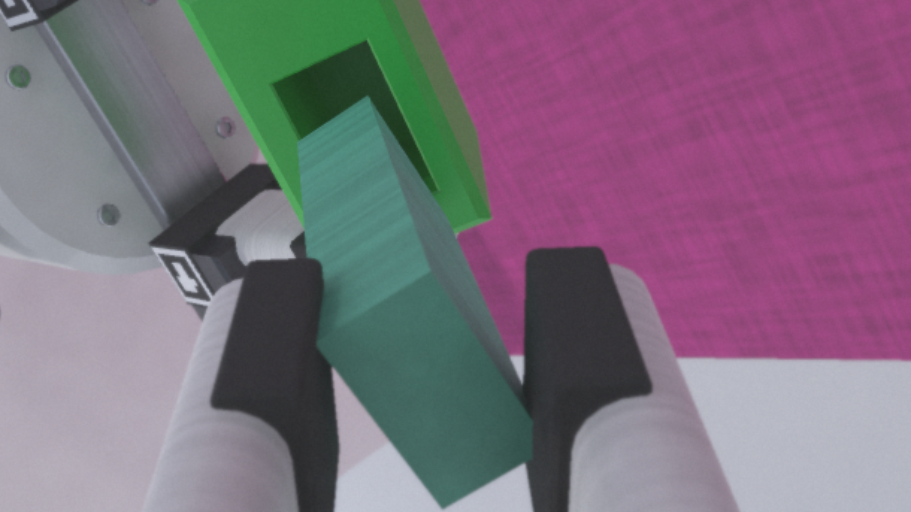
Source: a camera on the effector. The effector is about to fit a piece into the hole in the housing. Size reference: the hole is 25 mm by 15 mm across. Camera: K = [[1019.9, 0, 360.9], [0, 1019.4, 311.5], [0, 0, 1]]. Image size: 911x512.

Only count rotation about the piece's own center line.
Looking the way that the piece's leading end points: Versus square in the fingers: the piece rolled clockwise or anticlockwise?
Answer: Anticlockwise
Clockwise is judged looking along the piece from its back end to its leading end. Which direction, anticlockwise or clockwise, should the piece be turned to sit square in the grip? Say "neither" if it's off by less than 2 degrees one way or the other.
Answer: Clockwise
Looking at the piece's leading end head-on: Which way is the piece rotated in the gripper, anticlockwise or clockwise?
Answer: Clockwise
